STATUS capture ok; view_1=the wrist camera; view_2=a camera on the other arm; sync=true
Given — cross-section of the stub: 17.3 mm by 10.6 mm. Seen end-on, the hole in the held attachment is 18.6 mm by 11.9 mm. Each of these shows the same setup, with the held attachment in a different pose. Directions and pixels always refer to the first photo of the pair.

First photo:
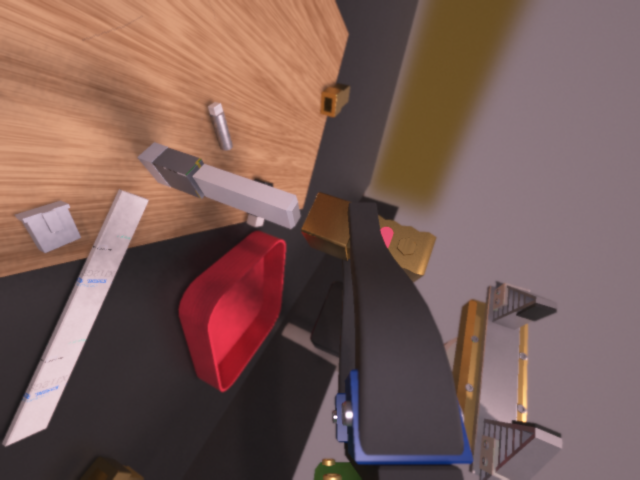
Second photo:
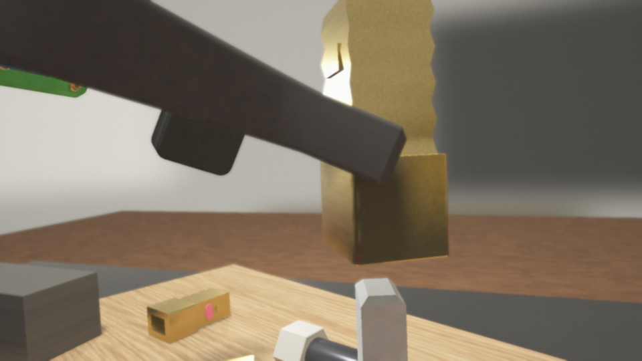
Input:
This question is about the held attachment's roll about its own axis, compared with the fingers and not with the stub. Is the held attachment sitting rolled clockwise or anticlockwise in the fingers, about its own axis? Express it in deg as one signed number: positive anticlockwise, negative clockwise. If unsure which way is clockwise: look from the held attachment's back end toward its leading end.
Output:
19
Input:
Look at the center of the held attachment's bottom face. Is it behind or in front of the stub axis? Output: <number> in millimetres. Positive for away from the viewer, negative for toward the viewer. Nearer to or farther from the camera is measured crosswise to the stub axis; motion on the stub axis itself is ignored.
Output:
1.7
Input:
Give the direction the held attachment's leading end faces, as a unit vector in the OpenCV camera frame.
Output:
[-0.91, -0.34, 0.24]

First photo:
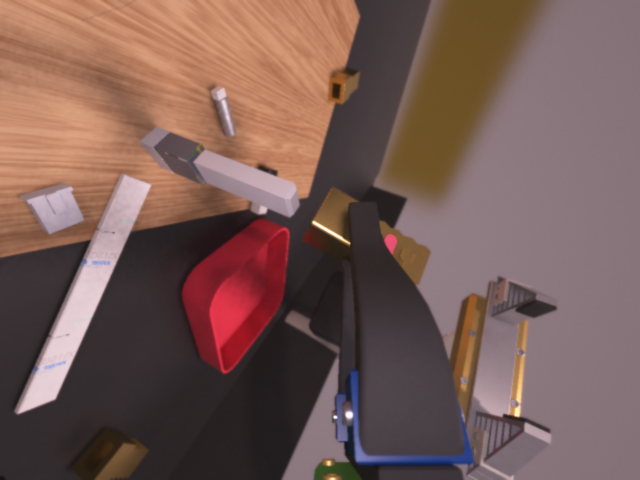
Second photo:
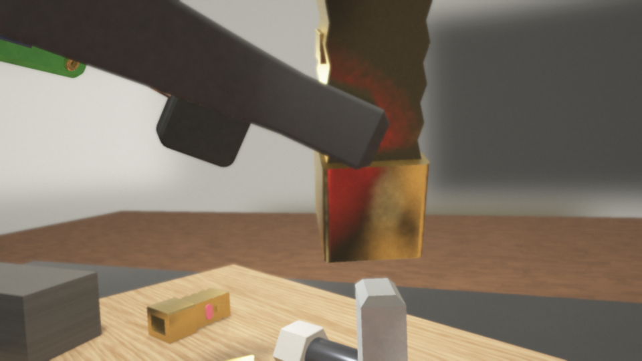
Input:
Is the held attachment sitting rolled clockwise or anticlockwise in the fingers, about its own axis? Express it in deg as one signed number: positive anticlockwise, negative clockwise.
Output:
12
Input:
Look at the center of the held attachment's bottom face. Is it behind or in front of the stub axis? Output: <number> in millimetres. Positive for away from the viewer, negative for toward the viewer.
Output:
-2.9
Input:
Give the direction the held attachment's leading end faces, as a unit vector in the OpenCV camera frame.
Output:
[-0.87, -0.50, -0.06]

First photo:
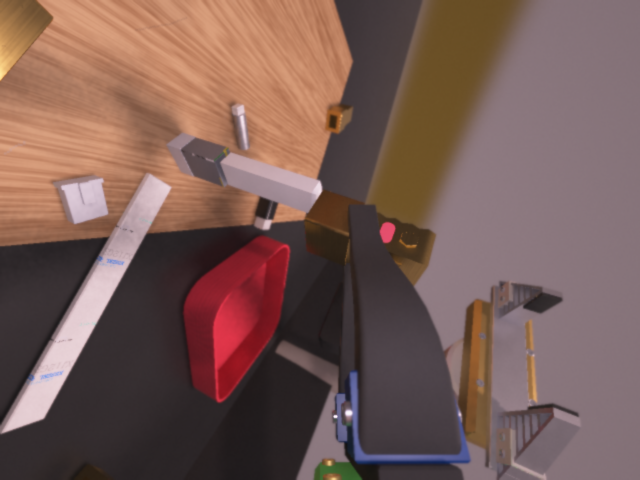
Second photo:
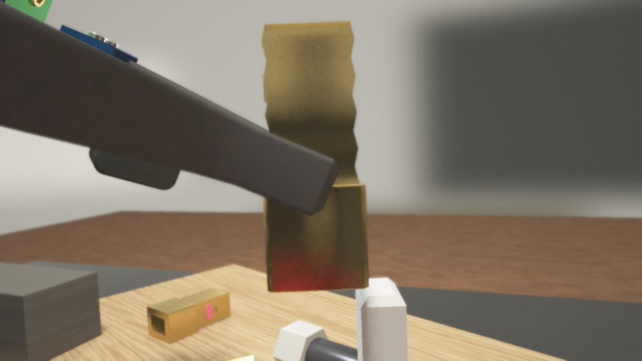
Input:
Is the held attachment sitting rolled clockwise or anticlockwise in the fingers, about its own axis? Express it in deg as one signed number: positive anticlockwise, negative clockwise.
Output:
0
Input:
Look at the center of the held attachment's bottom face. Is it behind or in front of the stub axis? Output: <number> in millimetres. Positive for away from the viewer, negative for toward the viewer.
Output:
-8.8
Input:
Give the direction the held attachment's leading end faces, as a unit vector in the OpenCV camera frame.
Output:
[-0.91, -0.34, 0.24]
